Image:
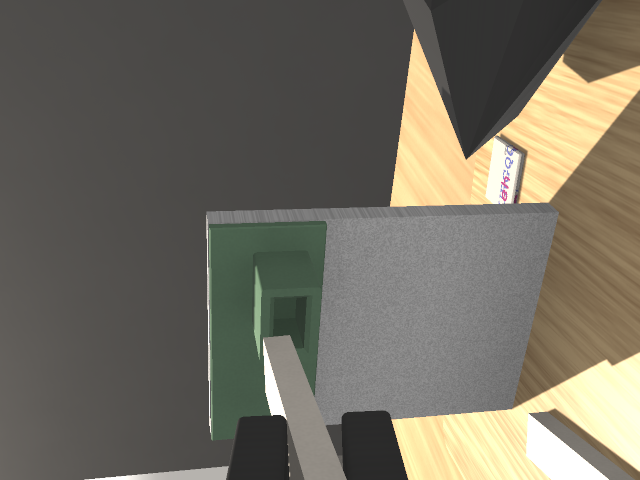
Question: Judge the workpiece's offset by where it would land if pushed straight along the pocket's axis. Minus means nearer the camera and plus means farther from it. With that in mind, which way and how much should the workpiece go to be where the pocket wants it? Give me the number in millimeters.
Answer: +2.8 mm

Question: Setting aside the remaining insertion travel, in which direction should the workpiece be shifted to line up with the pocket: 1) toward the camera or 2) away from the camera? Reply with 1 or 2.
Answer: 2

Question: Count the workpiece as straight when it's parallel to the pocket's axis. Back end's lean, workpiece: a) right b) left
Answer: a

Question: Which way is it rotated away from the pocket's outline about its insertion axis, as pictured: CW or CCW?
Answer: CCW

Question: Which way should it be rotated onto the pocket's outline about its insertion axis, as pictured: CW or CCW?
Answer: CW

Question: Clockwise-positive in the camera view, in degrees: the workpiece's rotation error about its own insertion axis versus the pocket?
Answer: -3°

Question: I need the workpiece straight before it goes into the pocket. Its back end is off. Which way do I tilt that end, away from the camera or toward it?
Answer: Away from the camera.

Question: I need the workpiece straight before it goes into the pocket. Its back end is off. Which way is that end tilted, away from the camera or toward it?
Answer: Toward the camera.

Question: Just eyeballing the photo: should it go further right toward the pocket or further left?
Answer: It should go further right.

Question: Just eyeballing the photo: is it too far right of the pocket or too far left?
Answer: It's too far left.

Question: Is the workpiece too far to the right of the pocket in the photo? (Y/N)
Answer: N
